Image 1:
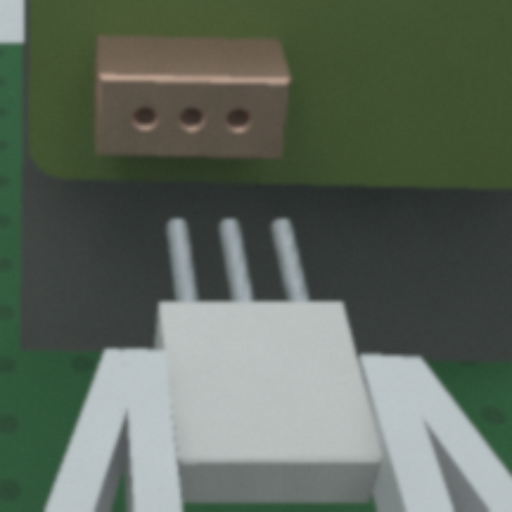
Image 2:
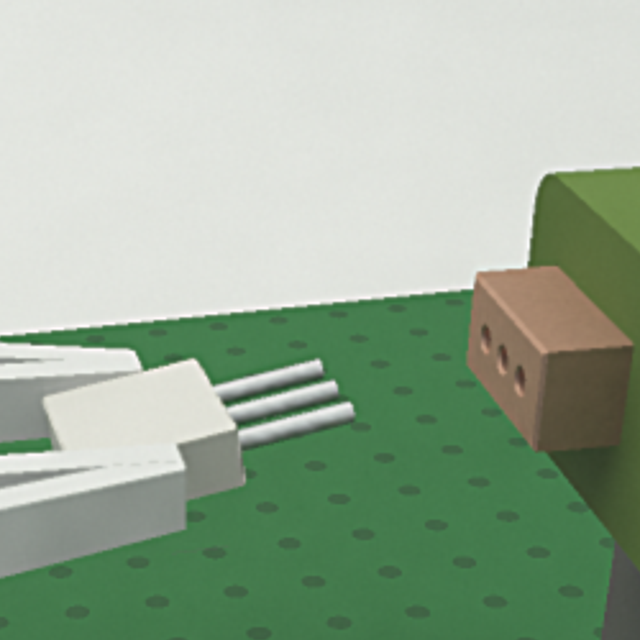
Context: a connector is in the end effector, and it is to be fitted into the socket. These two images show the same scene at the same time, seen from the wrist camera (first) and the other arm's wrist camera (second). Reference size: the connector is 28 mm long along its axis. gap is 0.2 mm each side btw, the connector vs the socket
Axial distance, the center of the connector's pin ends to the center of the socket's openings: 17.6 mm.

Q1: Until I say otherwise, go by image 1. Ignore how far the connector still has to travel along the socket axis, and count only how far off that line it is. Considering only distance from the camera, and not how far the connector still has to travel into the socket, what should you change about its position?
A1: Move it closer to the camera

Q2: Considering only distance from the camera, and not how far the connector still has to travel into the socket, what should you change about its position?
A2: Move it closer to the camera

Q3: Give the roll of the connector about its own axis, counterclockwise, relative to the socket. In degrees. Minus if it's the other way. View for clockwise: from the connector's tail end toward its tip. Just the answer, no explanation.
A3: 0

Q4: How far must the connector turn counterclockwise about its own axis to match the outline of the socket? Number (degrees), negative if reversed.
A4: 0

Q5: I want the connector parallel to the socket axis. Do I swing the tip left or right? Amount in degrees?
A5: 0 deg

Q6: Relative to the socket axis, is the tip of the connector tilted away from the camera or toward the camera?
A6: toward

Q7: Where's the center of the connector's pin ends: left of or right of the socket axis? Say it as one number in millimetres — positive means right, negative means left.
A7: 2

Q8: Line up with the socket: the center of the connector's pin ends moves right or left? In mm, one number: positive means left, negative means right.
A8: 2
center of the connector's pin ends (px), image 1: (229, 226)
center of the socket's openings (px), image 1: (191, 119)
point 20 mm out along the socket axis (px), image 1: (210, 234)
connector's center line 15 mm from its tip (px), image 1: (252, 353)
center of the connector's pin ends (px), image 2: (335, 390)
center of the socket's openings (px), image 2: (502, 359)
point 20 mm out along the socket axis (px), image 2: (306, 375)
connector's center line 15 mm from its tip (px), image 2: (187, 428)
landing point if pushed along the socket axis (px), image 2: (508, 376)
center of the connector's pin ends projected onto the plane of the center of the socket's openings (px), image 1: (210, 126)
